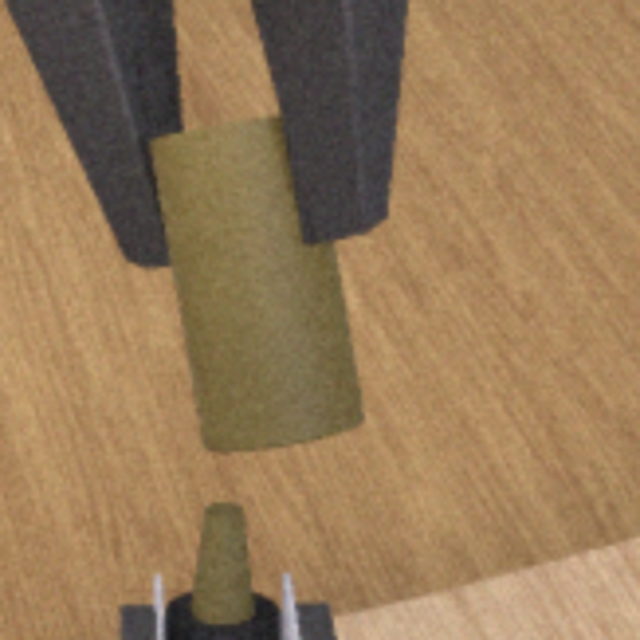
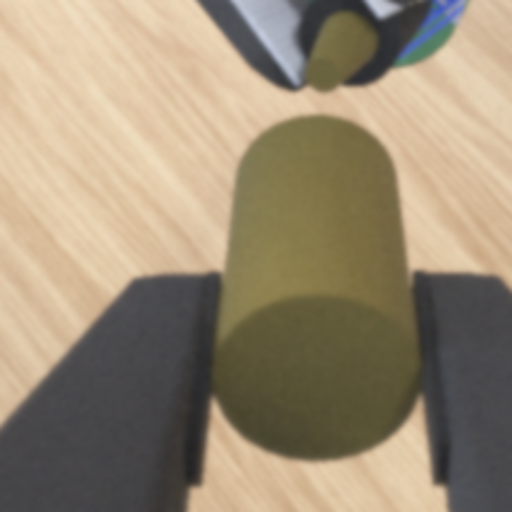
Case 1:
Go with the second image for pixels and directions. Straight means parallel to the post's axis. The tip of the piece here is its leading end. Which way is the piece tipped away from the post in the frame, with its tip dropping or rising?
rising
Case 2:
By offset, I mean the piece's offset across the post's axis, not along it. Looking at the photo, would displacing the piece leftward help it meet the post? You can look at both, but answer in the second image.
Yes
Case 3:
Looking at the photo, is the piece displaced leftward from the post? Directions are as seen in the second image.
No
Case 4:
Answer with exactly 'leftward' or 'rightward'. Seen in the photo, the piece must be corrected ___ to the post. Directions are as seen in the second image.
leftward
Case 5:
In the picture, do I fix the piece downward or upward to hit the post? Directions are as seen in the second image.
Fix it upward in the picture.
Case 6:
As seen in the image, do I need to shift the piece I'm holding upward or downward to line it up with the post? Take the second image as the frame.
upward
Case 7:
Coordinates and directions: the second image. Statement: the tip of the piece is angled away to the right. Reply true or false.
false
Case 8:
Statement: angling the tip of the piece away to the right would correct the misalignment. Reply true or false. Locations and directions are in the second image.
true
